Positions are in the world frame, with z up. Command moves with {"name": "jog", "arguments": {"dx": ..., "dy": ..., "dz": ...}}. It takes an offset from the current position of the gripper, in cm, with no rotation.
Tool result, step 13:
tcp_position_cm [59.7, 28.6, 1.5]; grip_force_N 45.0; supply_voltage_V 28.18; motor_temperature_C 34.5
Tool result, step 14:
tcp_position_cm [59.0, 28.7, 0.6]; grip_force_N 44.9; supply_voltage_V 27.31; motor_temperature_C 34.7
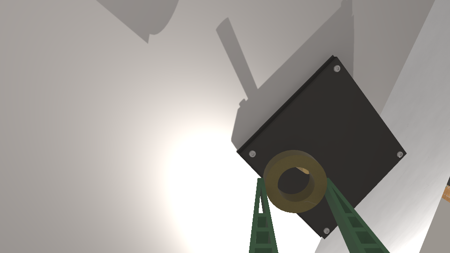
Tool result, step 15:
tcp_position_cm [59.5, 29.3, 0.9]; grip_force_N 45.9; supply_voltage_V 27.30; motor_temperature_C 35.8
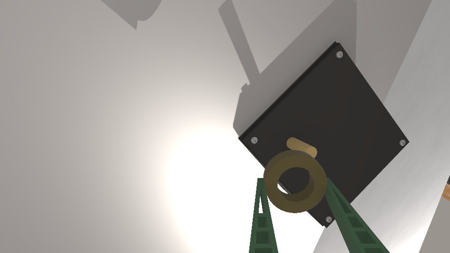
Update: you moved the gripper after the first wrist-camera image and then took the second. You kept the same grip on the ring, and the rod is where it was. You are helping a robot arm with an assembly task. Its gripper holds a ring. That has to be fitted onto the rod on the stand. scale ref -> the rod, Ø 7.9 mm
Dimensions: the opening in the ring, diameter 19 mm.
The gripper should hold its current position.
{"name": "jog", "arguments": {"dx": 0.0, "dy": 0.0, "dz": 0.0}}
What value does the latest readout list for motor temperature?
35.8 C
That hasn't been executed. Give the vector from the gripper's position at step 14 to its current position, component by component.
[0.5, 0.6, 0.3]
